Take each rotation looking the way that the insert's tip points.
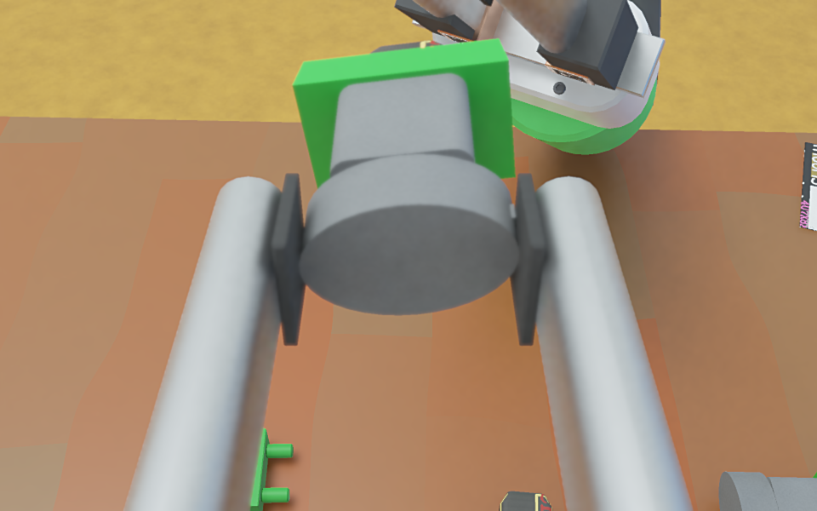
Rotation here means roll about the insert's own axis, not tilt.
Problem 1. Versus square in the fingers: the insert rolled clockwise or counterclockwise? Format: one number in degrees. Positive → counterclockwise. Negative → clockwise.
7
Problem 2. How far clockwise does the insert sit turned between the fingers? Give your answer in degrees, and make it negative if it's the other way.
-7
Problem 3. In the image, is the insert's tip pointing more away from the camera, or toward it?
away
